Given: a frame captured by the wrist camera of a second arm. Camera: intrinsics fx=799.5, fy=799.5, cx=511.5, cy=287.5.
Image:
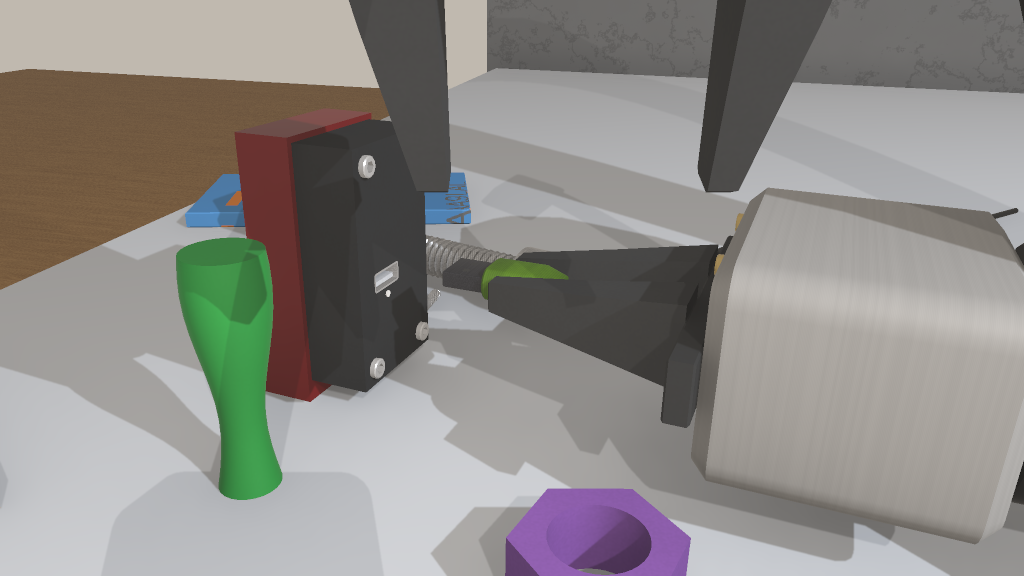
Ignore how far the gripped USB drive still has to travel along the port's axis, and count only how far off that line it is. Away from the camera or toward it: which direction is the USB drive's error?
Toward the camera.
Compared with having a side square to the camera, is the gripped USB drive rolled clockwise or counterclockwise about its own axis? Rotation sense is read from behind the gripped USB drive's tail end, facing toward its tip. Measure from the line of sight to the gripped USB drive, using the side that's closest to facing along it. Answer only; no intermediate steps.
counterclockwise
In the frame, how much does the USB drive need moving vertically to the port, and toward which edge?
5 mm, toward the bottom edge
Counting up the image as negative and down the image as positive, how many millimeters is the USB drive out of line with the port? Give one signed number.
-5 mm
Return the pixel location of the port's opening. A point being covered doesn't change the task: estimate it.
(386, 276)
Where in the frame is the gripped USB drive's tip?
(451, 271)
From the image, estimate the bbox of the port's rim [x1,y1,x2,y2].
[375, 262, 397, 291]
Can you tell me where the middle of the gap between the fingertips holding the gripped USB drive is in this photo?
(504, 280)
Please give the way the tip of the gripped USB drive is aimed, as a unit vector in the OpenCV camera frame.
[-0.93, -0.15, 0.33]
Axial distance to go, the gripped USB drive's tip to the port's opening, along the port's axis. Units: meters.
0.021 m
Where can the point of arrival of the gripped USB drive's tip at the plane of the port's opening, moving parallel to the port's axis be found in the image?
(384, 260)
